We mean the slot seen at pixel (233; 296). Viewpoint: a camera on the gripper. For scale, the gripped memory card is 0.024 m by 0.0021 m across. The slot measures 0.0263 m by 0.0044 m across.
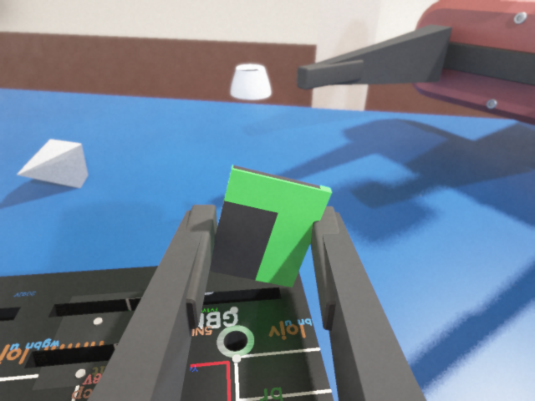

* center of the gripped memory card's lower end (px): (250, 277)
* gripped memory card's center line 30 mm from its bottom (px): (280, 185)
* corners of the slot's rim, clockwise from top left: (185, 294), (279, 287), (281, 298), (184, 306)
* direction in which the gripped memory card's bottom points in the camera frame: [-0.26, 0.82, 0.50]
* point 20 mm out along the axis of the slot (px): (230, 240)
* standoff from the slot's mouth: 0.005 m
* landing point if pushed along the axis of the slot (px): (250, 288)

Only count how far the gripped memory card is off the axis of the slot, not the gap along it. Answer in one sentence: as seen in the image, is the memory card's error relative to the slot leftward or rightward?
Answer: Its error is rightward.

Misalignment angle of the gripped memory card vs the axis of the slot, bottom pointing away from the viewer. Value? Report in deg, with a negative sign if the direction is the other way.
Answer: 0

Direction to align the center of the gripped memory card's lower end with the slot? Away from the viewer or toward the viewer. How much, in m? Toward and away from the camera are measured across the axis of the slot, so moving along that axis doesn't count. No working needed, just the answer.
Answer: toward, 0.003 m

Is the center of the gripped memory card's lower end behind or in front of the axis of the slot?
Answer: behind

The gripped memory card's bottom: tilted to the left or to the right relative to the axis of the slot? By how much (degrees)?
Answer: left, 14 degrees

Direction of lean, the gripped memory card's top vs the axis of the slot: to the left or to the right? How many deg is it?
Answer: right, 14 degrees

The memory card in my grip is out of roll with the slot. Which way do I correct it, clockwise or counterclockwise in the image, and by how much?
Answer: Counterclockwise, by 7°.

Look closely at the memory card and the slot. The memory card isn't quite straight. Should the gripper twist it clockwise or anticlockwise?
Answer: anticlockwise
